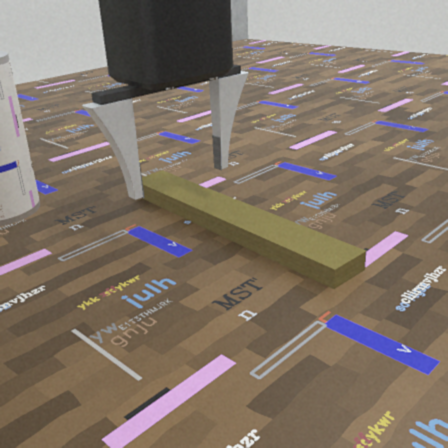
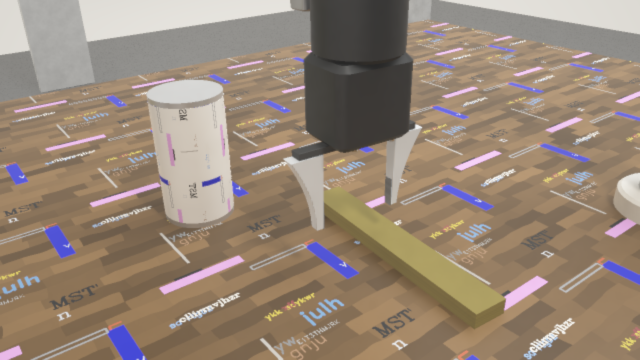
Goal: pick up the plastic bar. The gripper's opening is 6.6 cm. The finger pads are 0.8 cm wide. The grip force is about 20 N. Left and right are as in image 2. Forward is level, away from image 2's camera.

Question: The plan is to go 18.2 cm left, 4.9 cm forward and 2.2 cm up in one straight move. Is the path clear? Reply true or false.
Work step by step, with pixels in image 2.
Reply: Path of the gripper's tip: (355, 214) to (146, 167)
Height above the table: 4.1 cm to 6.3 cm
After 15.4 cm, a finger hits the can at (211, 97).
Answer: false
